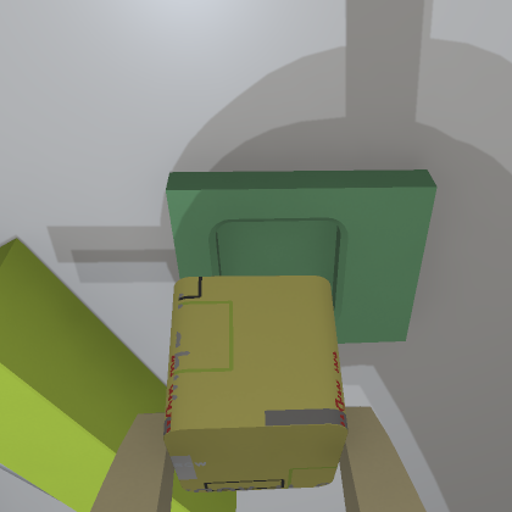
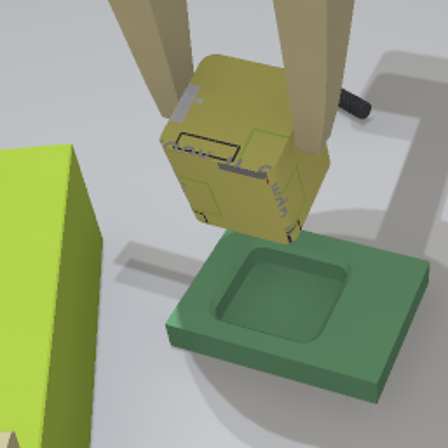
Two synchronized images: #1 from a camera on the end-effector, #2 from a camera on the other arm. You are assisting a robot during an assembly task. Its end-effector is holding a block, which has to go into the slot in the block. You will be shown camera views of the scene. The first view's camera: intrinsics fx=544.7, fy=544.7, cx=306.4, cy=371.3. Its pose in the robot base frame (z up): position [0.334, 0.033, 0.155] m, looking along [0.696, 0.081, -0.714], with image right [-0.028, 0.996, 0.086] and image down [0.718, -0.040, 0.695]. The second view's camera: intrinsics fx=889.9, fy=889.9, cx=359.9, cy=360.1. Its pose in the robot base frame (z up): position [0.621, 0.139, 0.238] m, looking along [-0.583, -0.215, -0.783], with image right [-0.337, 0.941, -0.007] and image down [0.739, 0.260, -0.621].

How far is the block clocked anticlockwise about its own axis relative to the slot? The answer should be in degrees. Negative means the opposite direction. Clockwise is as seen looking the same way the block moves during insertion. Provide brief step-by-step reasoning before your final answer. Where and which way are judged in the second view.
Across its leading end, its midline runs from x=212, y=174 to x=314, y=200
Matched to the slot, that would run from x=212, y=175 to x=314, y=199
So it's rolled about 1° clockwise
So: -1
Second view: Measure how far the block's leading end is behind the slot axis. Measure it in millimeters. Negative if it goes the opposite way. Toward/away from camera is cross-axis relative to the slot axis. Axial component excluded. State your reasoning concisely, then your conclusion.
The second view: leading end at x=262, y=187, slot at x=281, y=288
The first view: leading end at x=254, y=323, slot at x=279, y=278
Let g be the gap along the axis, d the offset away from the second view's camera, and s the offset to the right in the second view
s ≈ -2.3 mm
In the second view it looks 33.2 mm out along the axis: 0.69 g + 0.73 d = 33.2
In the first view it looks 10.7 mm out along the axis: 0.57 g - 0.75 d - 0.34 s = 10.7
Solving: g = 34.4 mm, d = 12.9 mm
So: 12.9
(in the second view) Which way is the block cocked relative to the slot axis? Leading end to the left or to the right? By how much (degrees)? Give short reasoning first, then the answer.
Leading end at x=262, y=187
30 mm back along its center line: x=242, y=127
If it were straight, that would be at x=253, y=109
The difference has a component of 12.6 px to the left
At about 3.38 px/mm, that's 12.6 / 3.38 = 3.7 mm
Its tail end leans asin(3.7 / 30) = 7° that way, so its leading end points to the right
So: Right, 7°
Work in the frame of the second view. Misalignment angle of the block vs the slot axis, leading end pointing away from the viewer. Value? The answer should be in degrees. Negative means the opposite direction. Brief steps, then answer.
If it were straight, the block would be seen about 50° from end-on
It's seen about 37° from end-on
Its tail end leans 50 - 37 = 13° toward the viewer, so its leading end points away from the viewer
So: 13
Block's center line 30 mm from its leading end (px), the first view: x=257, y=431
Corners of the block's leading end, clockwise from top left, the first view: x=170, y=276, x=332, y=275, x=319, y=360, x=189, y=363
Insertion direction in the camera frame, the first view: [-0.09, -0.69, 0.71]
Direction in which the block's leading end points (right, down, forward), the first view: [-0.07, -0.86, 0.51]
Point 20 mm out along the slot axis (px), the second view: x=276, y=246
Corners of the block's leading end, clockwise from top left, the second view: x=234, y=132, x=334, y=156, x=293, y=247, x=190, y=219
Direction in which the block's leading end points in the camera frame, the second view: [0.10, 0.41, 0.91]
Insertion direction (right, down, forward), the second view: [0.01, 0.62, 0.78]
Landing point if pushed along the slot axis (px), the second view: x=271, y=262
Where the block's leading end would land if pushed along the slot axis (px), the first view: x=252, y=250
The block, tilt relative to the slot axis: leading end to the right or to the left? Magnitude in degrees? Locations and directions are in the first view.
Right, 1°
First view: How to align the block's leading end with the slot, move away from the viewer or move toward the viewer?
Away
